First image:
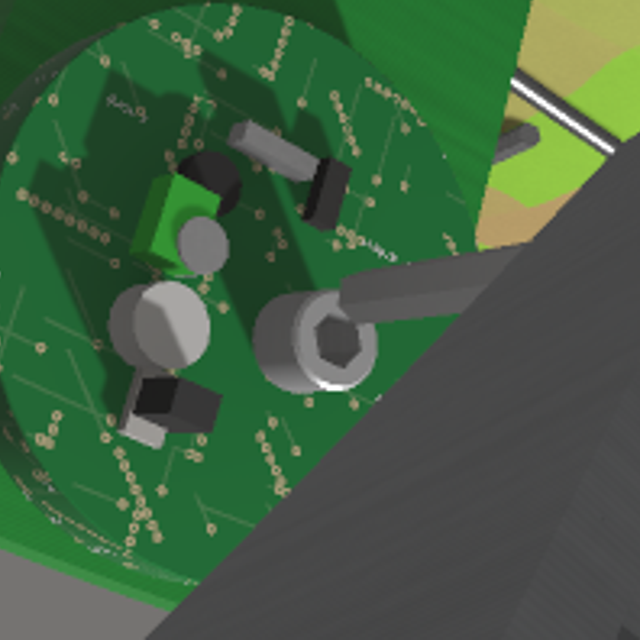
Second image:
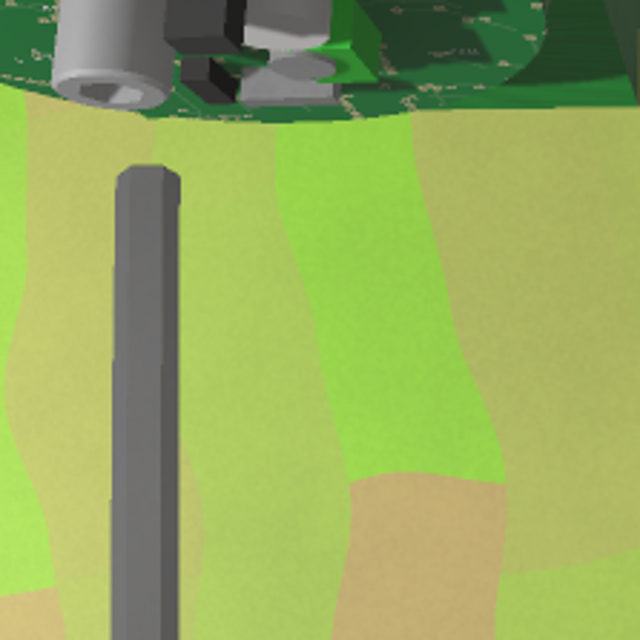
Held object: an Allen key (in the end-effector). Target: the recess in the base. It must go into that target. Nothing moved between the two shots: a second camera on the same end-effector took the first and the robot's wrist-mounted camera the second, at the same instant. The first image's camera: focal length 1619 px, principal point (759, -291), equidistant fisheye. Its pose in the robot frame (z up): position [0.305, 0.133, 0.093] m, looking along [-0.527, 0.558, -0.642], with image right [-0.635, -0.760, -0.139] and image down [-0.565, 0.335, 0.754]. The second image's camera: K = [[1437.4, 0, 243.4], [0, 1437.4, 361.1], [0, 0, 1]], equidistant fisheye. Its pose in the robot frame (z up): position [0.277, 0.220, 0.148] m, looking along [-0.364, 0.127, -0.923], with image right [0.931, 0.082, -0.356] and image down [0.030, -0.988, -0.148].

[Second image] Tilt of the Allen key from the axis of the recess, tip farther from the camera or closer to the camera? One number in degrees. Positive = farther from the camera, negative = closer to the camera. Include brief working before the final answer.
If it were straight, the Allen key would be seen about 76° from end-on
It's seen about 70° from end-on
Its rear end leans 76 - 70 = 6° closer to the camera, so its tip points farther from the camera
Answer: 6
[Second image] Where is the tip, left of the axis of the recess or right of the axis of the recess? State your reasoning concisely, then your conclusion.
Tip at (148, 172), recess at (110, 93)
Gap along the axis ≈ 5.7 mm
Pushed straight in, it lands at (155, 102)
Its miss has a component of 45.5 px right
Scale that way ≈ 13.0 px/mm
Offset = 45.5 / 13.0 = 3.5 mm
Answer: right
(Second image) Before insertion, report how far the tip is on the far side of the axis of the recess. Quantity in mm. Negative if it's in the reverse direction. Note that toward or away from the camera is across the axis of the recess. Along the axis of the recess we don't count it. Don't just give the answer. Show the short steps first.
The second image: tip at (148, 172), recess at (110, 93)
The first image: tip at (359, 297), recess at (338, 339)
Let g be the gap along the axis, d the offset away from the second image's camera, and s the offset to the right in the second image
s ≈ 3.5 mm
In the second image it looks 5.7 mm out along the axis: 0.95 g + 0.3 d = 5.7
In the first image it looks -3.4 mm across the axis (down is positive): -0.6 d - 0.8 s = -3.4
Solving: g = 5.7 mm, d = 1.0 mm
Answer: 1.0
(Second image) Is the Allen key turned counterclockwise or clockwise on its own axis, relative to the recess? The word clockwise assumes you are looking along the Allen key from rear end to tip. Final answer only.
clockwise
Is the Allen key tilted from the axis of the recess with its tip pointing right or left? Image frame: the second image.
left
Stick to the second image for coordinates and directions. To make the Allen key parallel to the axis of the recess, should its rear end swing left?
yes
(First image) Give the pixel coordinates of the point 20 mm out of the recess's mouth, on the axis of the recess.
(482, 324)
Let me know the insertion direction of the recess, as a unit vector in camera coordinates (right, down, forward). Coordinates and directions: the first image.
[-0.76, 0.33, 0.56]
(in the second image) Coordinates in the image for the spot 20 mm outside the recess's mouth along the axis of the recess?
(83, 351)
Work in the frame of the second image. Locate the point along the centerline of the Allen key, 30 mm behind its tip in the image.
(145, 568)
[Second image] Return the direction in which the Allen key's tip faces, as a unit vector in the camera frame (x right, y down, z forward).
[-0.01, -0.98, 0.22]
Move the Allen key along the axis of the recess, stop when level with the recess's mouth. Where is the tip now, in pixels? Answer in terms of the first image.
(322, 302)
